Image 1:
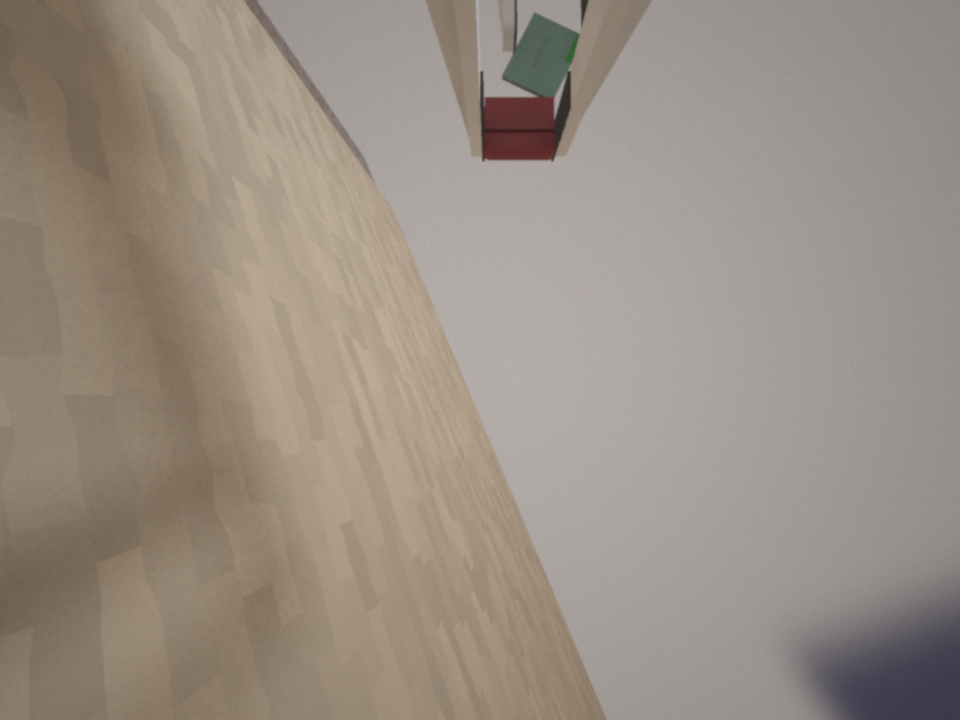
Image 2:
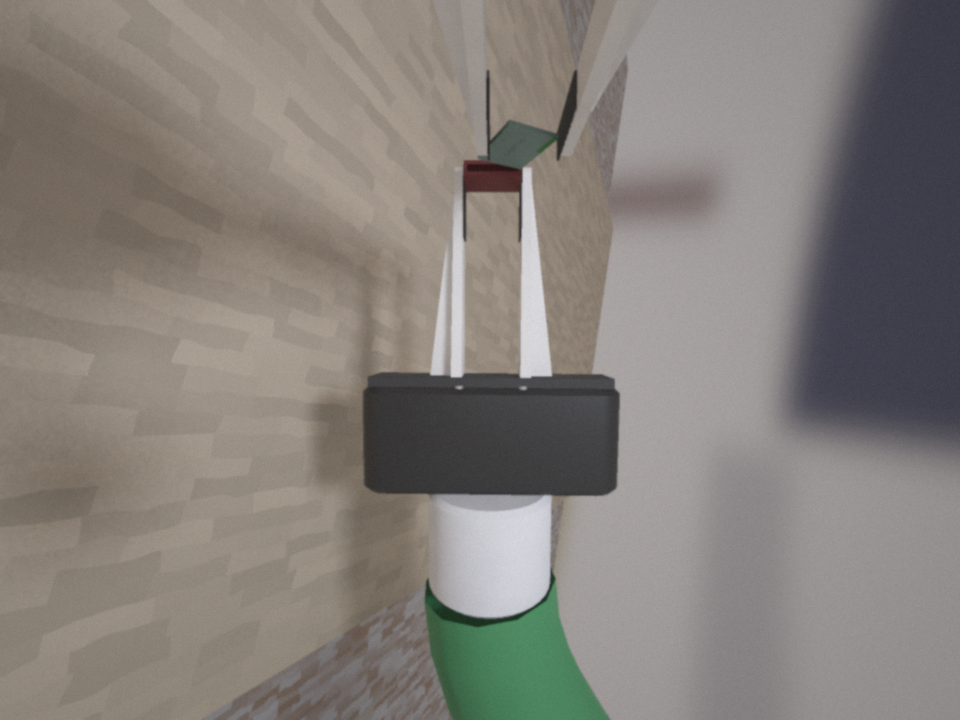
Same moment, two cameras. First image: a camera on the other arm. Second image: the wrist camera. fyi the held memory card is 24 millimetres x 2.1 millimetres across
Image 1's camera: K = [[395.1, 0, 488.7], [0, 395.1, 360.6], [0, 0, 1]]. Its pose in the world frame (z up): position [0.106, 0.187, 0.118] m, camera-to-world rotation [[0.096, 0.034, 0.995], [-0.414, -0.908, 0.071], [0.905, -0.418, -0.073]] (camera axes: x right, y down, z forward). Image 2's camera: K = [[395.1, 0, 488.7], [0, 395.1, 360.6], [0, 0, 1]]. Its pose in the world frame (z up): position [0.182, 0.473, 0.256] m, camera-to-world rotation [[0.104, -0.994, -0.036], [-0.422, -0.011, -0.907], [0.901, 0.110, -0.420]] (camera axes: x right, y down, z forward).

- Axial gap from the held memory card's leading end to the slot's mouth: 5.8 mm
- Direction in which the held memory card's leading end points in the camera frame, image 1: [-0.44, 0.90, -0.04]
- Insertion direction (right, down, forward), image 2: [0.01, -0.04, 1.00]

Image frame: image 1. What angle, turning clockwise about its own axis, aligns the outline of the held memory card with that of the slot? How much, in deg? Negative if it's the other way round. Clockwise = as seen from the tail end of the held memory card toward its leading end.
0
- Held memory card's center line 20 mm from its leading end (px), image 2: (520, 142)
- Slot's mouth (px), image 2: (492, 167)
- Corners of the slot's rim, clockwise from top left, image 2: (467, 163), (518, 164), (518, 171), (467, 171)
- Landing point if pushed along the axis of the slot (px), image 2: (499, 167)

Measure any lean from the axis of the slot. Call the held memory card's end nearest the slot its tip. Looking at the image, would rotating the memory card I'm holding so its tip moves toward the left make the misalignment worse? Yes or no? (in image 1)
Yes

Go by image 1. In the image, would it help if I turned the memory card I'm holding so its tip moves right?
Yes
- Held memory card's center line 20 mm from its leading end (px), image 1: (547, 49)
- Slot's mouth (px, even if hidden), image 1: (518, 102)
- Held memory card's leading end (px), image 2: (499, 162)

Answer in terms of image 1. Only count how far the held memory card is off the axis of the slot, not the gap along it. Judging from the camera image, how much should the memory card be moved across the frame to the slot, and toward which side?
3.4 mm toward the left
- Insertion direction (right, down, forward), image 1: [0.00, 1.00, -0.03]

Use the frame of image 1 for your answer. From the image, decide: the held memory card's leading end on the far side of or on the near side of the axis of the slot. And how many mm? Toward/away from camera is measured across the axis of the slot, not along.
0.4 mm to the far side
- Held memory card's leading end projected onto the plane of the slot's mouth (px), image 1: (526, 103)
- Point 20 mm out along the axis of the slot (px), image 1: (518, 57)

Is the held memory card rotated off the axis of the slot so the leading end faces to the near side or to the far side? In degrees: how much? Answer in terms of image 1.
3° to the near side

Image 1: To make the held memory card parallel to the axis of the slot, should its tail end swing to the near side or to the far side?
Near side
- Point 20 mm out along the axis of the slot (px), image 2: (492, 147)
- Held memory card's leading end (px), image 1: (526, 89)
